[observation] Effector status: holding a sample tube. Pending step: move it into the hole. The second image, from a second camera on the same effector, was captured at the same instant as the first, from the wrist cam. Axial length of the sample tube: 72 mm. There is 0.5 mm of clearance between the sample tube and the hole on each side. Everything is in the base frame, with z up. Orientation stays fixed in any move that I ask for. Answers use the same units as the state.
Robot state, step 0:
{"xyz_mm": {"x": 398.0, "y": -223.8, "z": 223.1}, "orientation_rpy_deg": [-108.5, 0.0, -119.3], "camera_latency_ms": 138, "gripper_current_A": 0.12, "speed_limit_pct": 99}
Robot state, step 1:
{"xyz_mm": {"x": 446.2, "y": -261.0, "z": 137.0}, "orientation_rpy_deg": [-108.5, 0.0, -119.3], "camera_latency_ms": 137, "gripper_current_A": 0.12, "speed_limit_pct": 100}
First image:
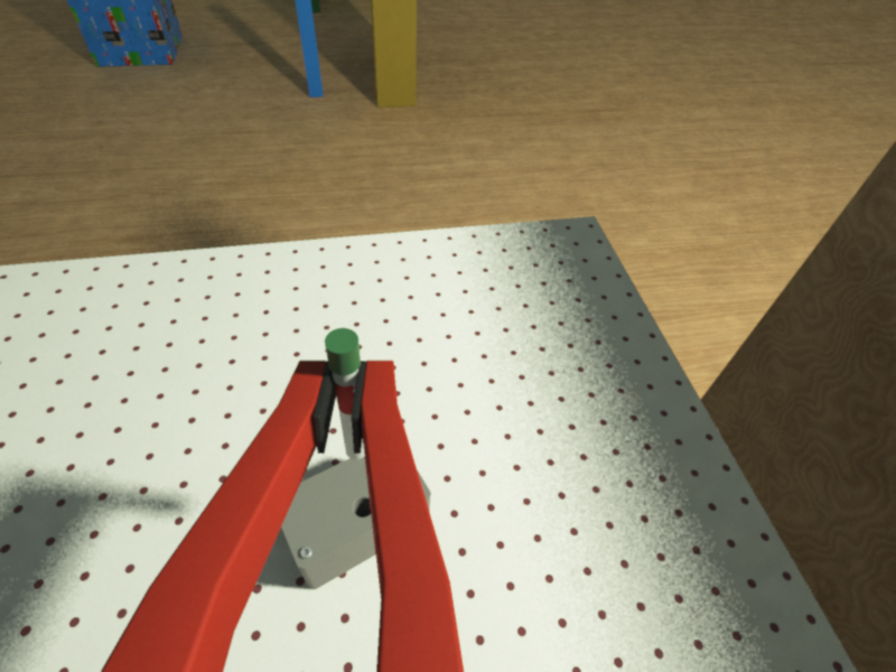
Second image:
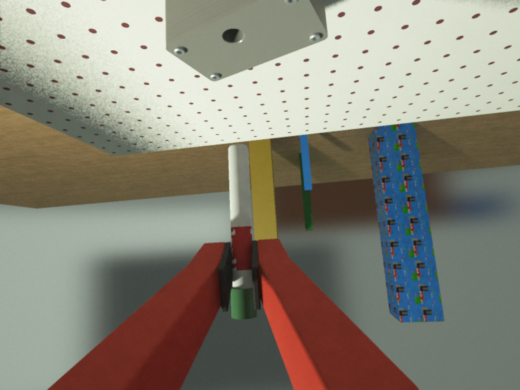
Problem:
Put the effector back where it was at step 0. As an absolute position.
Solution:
{"x": 398.0, "y": -223.8, "z": 223.1}
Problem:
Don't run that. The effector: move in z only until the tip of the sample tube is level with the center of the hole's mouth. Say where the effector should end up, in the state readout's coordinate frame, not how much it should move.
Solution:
{"x": 446.2, "y": -261.0, "z": 84.9}
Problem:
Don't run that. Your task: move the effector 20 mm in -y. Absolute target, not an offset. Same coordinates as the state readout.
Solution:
{"x": 446.2, "y": -281.0, "z": 137.0}
